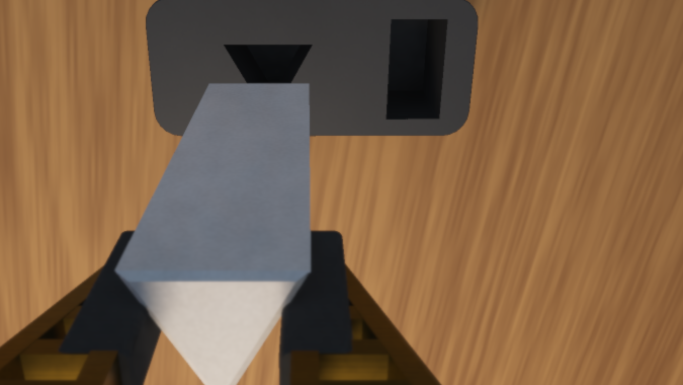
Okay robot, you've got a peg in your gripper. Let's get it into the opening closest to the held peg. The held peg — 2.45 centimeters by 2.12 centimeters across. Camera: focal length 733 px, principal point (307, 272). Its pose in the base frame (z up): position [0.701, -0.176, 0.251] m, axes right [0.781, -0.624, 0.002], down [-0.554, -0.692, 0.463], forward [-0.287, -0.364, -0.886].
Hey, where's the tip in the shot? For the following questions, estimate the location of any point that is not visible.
(260, 111)
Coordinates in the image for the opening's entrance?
(268, 70)
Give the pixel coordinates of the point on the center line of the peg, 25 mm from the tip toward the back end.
(253, 141)
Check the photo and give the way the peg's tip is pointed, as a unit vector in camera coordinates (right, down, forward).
[0.00, -0.46, 0.89]
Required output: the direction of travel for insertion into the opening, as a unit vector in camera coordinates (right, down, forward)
[0.00, -0.46, 0.89]
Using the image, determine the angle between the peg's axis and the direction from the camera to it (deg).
16°
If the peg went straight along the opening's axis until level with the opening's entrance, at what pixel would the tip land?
(268, 71)
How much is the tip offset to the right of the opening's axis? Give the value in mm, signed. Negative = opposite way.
-0.1
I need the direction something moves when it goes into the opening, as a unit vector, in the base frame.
[0.00, 0.00, -1.00]
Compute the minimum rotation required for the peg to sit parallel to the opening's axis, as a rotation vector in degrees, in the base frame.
[0, 0, 0]
